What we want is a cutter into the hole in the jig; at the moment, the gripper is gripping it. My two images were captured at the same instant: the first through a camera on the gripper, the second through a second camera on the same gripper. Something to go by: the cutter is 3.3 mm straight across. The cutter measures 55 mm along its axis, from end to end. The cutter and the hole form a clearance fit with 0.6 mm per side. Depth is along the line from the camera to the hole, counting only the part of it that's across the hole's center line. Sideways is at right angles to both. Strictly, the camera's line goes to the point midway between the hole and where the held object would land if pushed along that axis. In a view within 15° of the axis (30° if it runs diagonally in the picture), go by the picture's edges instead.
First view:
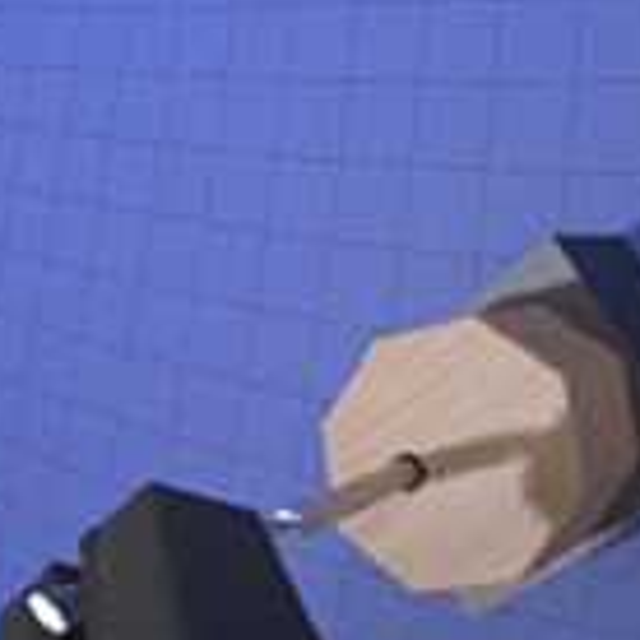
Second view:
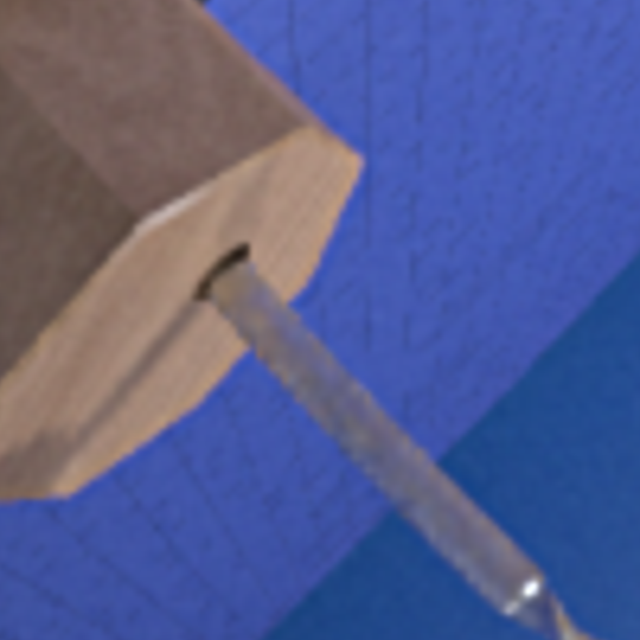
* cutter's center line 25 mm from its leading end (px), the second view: (532, 604)
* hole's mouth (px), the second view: (222, 272)
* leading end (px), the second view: (225, 276)
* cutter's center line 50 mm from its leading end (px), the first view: (93, 598)
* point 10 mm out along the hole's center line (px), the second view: (347, 394)

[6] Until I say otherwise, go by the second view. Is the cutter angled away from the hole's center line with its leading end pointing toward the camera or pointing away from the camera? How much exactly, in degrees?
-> away, 3°

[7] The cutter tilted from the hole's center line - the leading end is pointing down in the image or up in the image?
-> up

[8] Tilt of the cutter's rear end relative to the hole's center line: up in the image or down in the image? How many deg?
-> down, 4°
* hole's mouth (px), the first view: (406, 472)
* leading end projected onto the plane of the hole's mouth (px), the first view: (406, 472)
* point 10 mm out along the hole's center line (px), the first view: (356, 488)
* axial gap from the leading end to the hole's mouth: 0.3 mm
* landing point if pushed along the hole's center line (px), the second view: (222, 273)
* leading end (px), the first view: (405, 473)
